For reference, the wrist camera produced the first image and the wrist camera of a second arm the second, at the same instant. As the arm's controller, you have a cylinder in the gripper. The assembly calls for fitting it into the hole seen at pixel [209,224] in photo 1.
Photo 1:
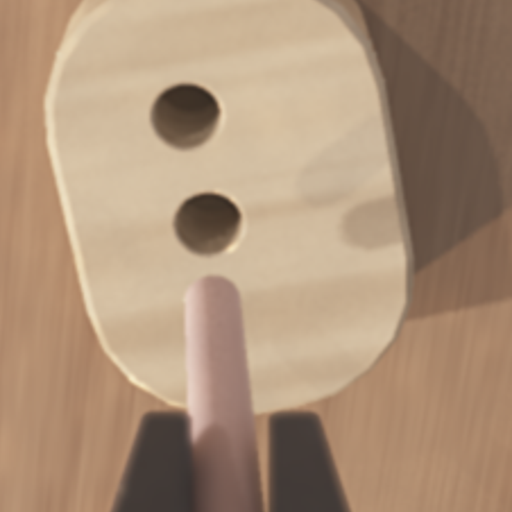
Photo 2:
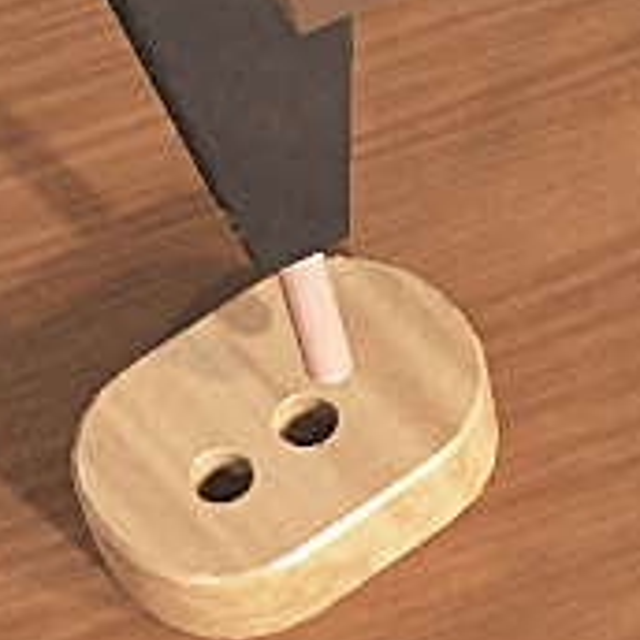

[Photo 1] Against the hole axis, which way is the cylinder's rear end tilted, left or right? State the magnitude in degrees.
3° right
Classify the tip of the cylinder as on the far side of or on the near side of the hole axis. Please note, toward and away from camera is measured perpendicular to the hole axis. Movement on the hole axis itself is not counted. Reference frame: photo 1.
Far side
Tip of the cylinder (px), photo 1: [212, 298]
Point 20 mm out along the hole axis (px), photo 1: [205, 352]
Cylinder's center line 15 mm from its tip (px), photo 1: [220, 404]
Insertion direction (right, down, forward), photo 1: [0.00, -0.26, 0.97]
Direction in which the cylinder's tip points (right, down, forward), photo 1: [-0.05, -0.26, 0.97]
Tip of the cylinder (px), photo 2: [329, 367]
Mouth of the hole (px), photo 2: [306, 419]
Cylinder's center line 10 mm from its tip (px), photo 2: [311, 302]
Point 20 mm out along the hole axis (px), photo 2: [273, 299]
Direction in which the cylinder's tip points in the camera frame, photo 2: [-0.02, 0.49, 0.87]
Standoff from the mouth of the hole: 0.0060 m
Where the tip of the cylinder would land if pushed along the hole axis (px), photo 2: [338, 401]
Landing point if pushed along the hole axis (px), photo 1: [213, 262]
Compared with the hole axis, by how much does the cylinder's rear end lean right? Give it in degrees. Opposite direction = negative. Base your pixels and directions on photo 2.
-1
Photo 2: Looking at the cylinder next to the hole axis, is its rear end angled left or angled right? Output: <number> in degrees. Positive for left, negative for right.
+1
